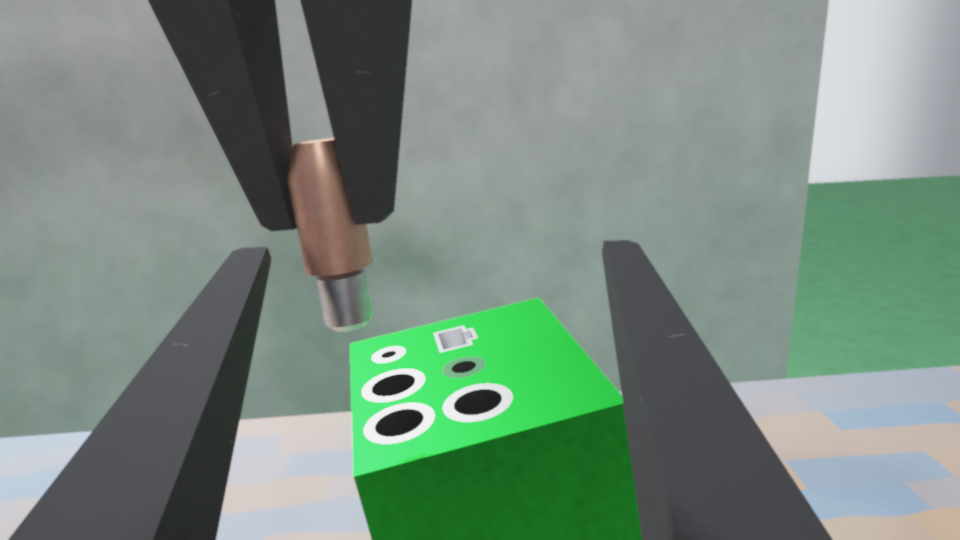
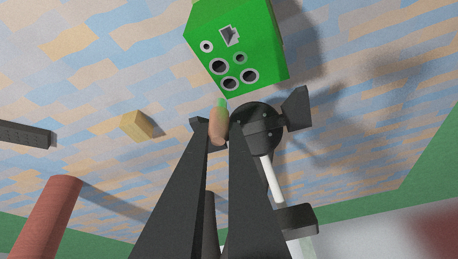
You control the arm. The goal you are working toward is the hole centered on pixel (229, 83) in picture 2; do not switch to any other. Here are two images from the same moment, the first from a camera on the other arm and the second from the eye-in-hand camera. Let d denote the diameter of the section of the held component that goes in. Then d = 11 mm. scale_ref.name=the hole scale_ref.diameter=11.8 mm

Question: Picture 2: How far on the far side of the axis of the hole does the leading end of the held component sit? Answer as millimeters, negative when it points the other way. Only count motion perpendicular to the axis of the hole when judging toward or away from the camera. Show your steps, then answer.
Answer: Picture 2: tip at (220, 101), hole at (229, 83)
Picture 1: tip at (350, 325), hole at (399, 422)
Let g be the gap along the axis, d the offset away from picture 2's camera, and s the offset to the right in picture 2
s ≈ -7.1 mm
In picture 2 it looks 14.8 mm out along the axis: 0.64 g + 0.77 d + 0.02 s = 14.8
In picture 1 it looks 24.0 mm out along the axis: 0.87 g - 0.42 d - 0.27 s = 24.0
Solving: g = 24.8 mm, d = -1.2 mm
Final answer: -1.2
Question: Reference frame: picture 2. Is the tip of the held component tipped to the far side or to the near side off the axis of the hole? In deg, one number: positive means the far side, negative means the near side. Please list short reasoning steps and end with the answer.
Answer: Tip at (220, 101)
30 mm back along its center line: (218, 128)
If it were straight, that would be at (217, 131)
The difference has a component of 2.2 px to the near side
At about 0.84 px/mm, that's 2.2 / 0.84 = 2.6 mm
Its back end leans asin(2.6 / 30) = 5° that way, so its tip points to the far side
Final answer: 5
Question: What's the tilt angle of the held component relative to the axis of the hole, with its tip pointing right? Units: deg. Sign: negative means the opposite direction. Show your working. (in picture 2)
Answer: Tip at (220, 101)
30 mm back along its center line: (218, 128)
If it were straight, that would be at (217, 131)
The difference has a component of 1.1 px right
At about 1.39 px/mm, that's 1.1 / 1.39 = 0.8 mm
Its back end leans asin(0.8 / 30) = 2° that way, so its tip points left
Final answer: -2
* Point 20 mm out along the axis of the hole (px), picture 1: (380, 346)
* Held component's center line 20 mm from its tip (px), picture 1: (334, 240)
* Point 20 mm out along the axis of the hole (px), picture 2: (228, 99)
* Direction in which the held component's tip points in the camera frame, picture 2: [-0.01, -0.74, 0.67]
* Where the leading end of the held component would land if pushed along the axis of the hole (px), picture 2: (221, 81)
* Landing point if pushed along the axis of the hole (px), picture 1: (375, 418)
